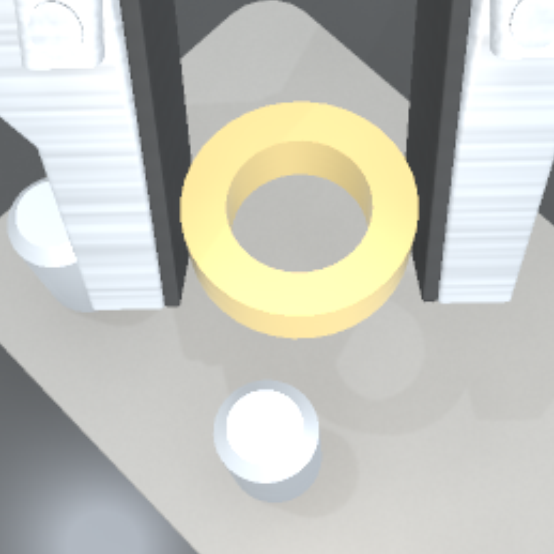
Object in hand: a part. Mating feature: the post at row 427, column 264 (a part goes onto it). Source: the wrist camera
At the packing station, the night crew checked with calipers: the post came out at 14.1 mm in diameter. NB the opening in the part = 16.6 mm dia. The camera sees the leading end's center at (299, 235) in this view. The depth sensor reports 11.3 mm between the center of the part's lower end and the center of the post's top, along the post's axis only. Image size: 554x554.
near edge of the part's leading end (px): (320, 337)
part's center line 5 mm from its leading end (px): (299, 212)
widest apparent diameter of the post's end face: 77 px
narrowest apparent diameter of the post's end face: 74 px
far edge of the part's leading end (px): (280, 139)
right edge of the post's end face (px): (302, 419)
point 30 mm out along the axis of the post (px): (236, 346)
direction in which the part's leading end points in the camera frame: [0.01, 0.23, 0.97]
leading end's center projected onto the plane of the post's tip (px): (303, 276)

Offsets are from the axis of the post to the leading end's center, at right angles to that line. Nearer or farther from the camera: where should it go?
nearer

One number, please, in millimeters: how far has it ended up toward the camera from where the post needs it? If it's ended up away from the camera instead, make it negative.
-19.6 mm

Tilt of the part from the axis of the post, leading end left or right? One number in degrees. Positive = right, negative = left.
-3
